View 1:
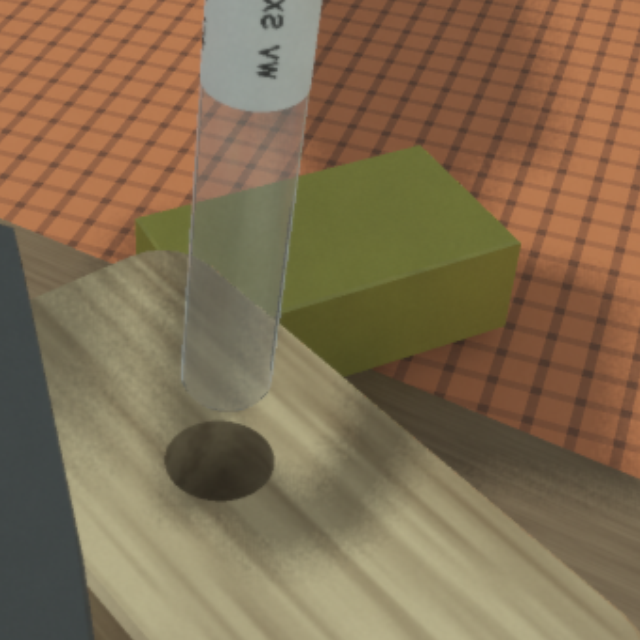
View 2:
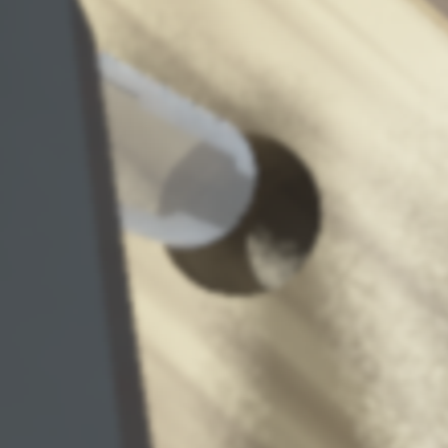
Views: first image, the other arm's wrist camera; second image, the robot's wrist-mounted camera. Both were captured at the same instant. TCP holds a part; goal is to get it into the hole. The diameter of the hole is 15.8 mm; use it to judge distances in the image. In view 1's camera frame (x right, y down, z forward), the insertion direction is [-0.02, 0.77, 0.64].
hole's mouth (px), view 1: (219,459)
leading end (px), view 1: (225,381)
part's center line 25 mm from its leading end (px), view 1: (239,240)
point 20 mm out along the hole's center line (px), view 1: (222,356)
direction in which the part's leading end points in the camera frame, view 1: [-0.07, 0.73, 0.68]
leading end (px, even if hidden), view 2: (189,179)
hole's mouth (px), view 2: (239,214)
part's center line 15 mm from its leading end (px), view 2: (137,156)
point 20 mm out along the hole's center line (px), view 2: (192,198)
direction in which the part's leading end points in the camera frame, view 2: [0.06, 0.17, 0.98]
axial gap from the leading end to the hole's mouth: 17.3 mm
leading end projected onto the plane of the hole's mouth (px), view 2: (230,194)
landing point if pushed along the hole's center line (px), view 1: (223,470)
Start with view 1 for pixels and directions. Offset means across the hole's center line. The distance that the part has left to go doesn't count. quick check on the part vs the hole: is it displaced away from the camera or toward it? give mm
toward the camera, 2.0 mm
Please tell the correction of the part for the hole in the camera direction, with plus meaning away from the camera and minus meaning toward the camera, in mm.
+2.0 mm
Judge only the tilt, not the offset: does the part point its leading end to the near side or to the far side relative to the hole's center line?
far side
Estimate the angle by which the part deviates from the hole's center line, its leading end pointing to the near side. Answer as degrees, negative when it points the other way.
-3
